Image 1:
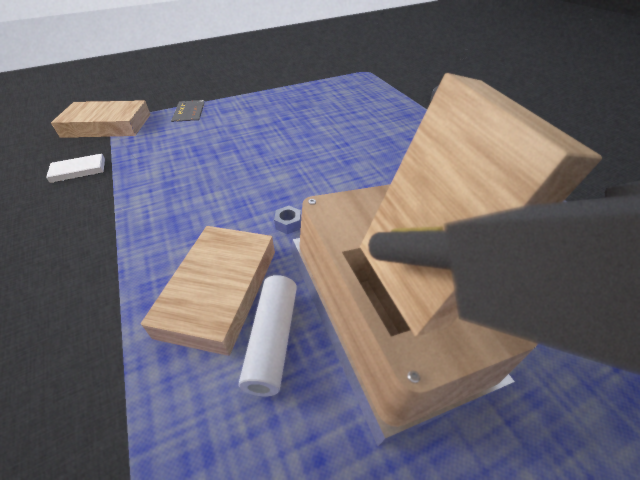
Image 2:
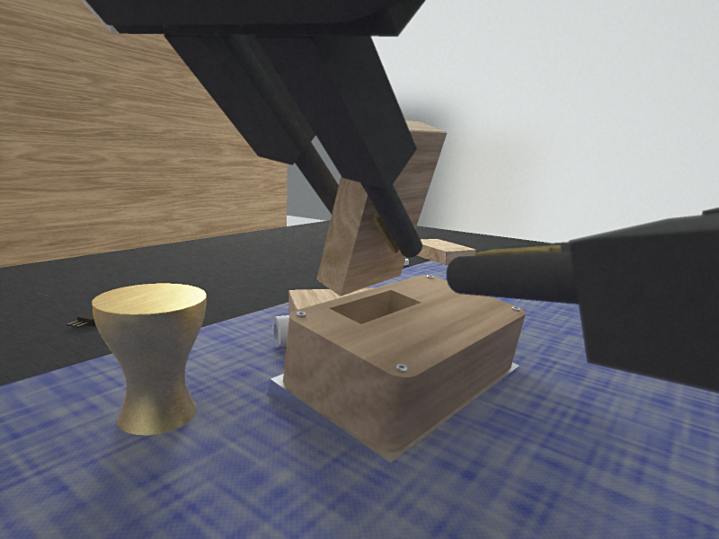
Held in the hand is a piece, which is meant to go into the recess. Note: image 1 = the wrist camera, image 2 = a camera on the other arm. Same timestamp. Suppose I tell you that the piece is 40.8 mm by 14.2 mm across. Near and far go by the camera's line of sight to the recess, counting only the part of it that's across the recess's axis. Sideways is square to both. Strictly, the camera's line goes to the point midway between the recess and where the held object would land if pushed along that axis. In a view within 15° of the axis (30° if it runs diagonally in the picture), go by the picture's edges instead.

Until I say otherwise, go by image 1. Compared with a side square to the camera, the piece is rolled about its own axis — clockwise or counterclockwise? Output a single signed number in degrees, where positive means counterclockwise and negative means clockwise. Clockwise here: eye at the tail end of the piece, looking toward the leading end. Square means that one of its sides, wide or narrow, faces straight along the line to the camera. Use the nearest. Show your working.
Across its leading end, its midline runs from (374, 247) to (430, 332)
Square to the camera, that would run from (354, 255) to (448, 317)
So it's rolled about 35° clockwise
Answer: -35

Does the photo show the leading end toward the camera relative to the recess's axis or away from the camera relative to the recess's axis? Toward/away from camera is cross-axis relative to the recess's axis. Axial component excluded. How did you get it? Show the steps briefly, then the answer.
Image 1: leading end at (399, 285), recess at (383, 284)
Image 2: leading end at (360, 278), recess at (377, 305)
Let g be the gap along the axis, d the offset away from image 1's camera, and s the offset to the right in image 1
s ≈ 6.0 mm
In image 1 it looks 1.7 mm out along the axis: 0.67 g + 0.74 d - 0.02 s = 1.7
In image 2 it looks -9.3 mm across the axis (right is positive): 0.99 d + 0.17 s = -9.3
Solving: g = 14.2 mm, d = -10.4 mm
Answer: Toward

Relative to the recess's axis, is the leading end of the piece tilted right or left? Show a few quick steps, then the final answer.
Leading end at (399, 285)
50 mm back along its center line: (475, 170)
If it were straight, that would be at (445, 167)
The difference has a component of 30.4 px right
At about 3.82 px/mm, that's 30.4 / 3.82 = 8.0 mm
Its tail end leans asin(8.0 / 50) = 9° that way, so its leading end points left
Answer: Left

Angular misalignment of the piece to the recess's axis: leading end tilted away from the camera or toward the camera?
Toward
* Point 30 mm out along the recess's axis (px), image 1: (401, 231)
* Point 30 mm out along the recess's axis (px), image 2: (387, 243)
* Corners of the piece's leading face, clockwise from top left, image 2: (317, 280), (377, 263), (398, 276), (340, 296)
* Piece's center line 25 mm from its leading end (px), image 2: (375, 226)
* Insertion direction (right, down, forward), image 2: [-0.14, 0.94, 0.31]
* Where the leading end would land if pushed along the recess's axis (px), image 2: (356, 308)
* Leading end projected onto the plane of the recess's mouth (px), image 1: (390, 308)

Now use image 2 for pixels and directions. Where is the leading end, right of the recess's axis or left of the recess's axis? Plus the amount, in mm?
Left, 9.5 mm

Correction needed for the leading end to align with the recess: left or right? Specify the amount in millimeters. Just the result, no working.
Right, 9.5 mm
